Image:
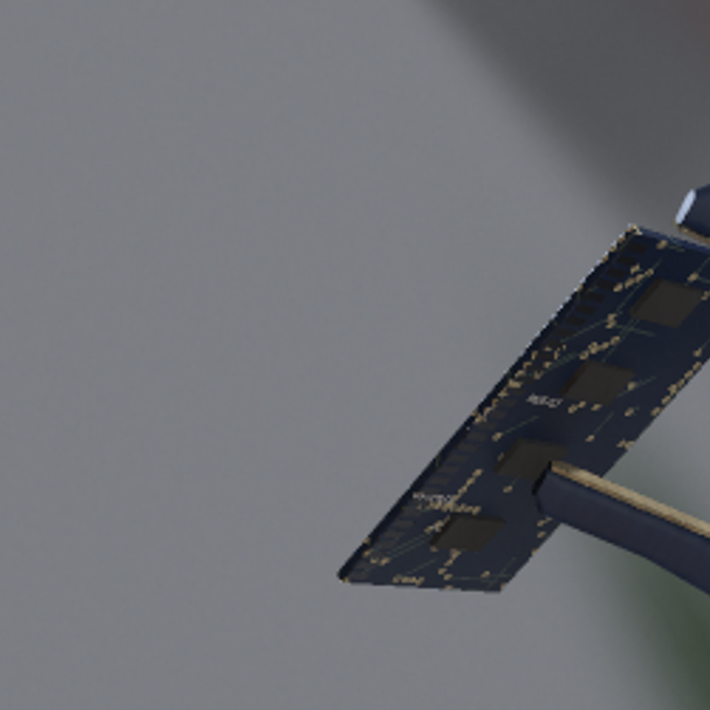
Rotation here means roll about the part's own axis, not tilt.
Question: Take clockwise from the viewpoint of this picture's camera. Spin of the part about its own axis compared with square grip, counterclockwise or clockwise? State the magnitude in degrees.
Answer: clockwise, 15°
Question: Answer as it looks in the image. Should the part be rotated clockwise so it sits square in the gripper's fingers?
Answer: no
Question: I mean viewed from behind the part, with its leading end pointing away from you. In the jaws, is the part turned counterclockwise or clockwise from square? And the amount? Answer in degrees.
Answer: counterclockwise, 15°
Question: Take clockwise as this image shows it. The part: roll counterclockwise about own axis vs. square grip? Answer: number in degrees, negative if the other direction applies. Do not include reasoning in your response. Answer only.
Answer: -15
